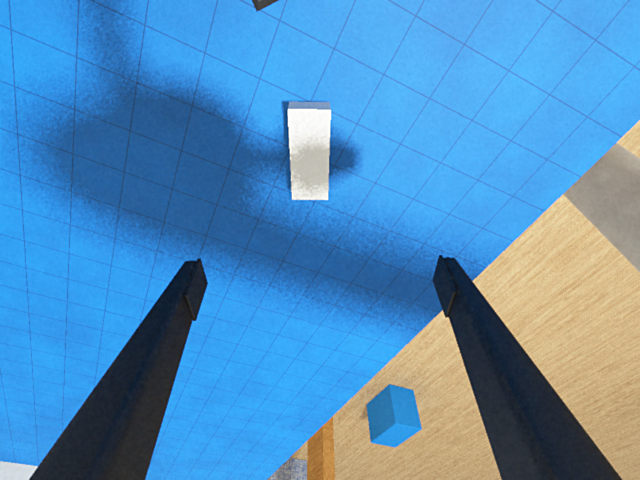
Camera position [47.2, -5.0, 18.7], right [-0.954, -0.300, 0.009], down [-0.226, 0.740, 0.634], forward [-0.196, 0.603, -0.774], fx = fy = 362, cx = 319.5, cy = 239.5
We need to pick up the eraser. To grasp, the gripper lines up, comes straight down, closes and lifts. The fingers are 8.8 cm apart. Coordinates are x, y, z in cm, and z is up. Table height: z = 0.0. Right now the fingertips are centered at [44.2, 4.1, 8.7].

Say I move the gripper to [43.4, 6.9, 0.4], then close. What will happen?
The fingers miss it, and close on air.

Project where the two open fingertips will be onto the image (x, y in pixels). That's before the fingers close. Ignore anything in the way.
[244, 209] and [388, 207]

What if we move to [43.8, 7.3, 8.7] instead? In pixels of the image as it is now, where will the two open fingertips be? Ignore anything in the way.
[206, 322] and [407, 320]

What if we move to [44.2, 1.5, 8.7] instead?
[212, 218] and [472, 214]

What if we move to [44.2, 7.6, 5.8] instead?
[211, 277] and [386, 275]
